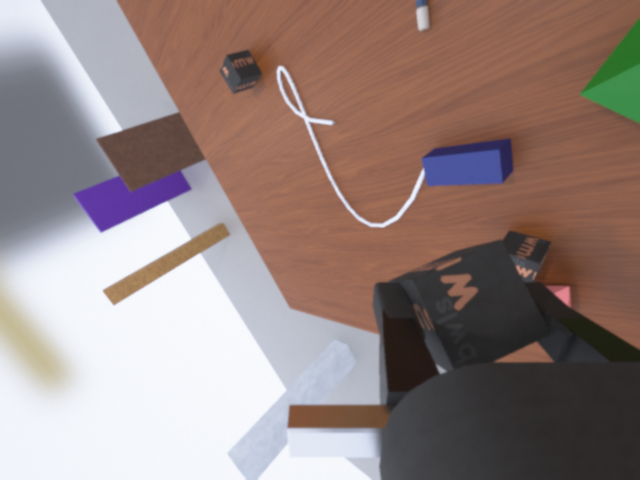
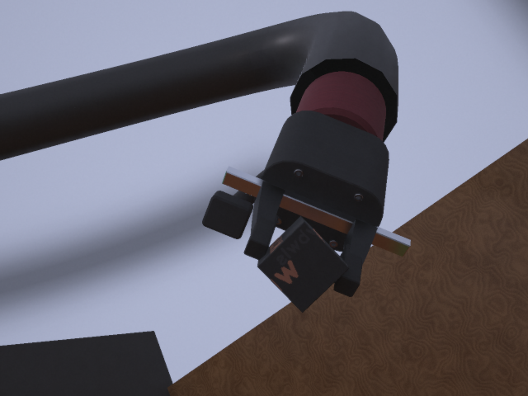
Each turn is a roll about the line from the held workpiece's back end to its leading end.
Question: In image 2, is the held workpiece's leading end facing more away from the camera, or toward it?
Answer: Toward
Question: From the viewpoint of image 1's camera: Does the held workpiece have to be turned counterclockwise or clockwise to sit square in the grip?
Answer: Clockwise
